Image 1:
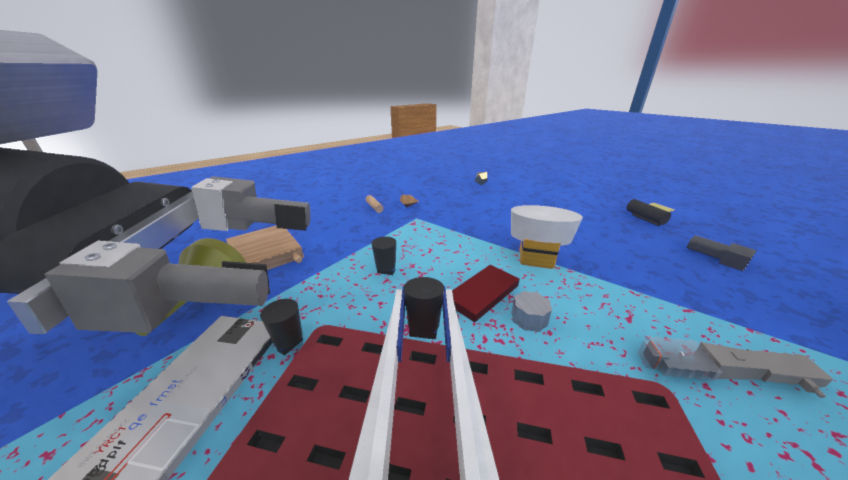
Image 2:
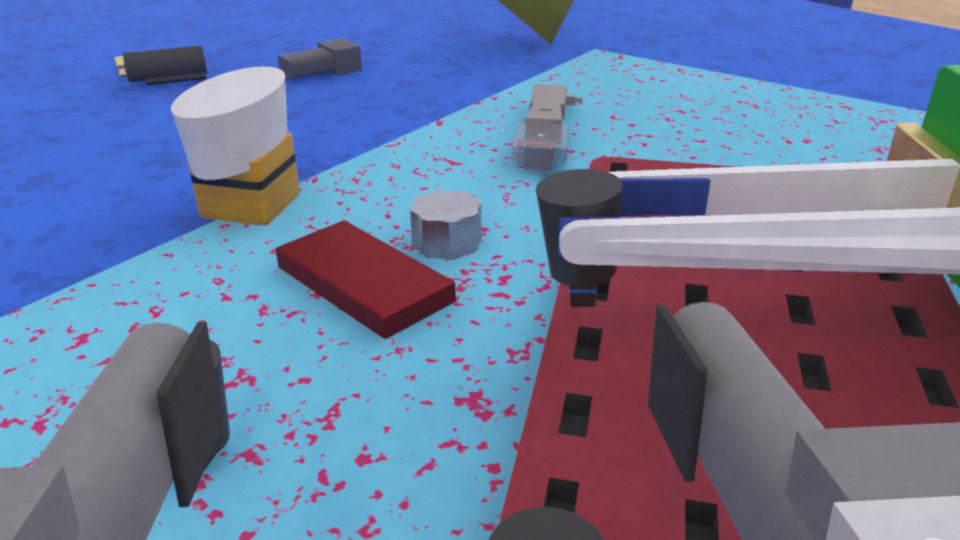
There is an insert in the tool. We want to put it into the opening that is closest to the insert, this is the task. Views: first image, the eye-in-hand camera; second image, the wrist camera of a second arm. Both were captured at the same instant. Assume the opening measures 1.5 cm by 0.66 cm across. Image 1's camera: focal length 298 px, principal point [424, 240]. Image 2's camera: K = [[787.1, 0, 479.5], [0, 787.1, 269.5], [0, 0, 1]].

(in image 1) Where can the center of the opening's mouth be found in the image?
[423, 357]
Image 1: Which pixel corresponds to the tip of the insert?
[423, 334]
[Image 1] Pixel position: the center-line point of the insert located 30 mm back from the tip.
[424, 287]
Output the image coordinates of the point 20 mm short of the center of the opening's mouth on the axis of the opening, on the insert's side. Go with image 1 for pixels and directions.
[422, 332]
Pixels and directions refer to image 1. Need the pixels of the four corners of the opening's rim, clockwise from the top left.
[411, 350], [436, 355], [434, 364], [408, 359]
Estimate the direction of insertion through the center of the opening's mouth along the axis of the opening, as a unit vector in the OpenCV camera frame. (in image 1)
[0.00, 0.87, 0.49]
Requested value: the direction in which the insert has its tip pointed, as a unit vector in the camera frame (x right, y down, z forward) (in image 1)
[-0.01, 0.92, 0.40]
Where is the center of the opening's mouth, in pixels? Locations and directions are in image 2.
[588, 343]
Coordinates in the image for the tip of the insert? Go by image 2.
[584, 292]
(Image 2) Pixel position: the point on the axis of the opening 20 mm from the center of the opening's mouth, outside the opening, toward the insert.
[593, 280]
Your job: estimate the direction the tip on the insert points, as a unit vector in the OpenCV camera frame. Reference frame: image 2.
[0.11, 0.85, 0.51]
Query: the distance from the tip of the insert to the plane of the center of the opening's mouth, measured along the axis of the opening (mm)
16.4 mm
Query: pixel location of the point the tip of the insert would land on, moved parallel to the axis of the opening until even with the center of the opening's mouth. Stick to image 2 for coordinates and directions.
[580, 342]
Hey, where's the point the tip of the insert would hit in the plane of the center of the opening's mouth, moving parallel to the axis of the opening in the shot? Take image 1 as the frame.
[423, 354]
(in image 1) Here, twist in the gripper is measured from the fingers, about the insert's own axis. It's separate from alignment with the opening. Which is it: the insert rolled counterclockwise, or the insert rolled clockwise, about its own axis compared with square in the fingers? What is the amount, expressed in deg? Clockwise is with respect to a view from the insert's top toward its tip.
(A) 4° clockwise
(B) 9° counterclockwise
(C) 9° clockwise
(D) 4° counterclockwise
C
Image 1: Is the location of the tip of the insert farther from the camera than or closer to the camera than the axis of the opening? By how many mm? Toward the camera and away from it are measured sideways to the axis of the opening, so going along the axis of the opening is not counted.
Farther, 2.0 mm
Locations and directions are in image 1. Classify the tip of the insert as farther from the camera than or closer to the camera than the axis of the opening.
Farther
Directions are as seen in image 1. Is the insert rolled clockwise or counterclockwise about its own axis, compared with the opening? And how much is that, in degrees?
Counterclockwise, 4°
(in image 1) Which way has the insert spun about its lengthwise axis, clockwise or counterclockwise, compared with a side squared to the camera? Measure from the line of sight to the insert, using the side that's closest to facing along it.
Clockwise
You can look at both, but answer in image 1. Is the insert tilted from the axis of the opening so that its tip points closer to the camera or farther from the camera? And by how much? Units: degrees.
Closer, 6°
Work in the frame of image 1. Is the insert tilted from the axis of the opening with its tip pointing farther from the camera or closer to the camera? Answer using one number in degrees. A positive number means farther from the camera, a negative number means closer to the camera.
-6
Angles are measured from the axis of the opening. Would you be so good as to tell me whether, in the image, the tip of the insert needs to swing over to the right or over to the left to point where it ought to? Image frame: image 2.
It needs to swing 6° over to the left.
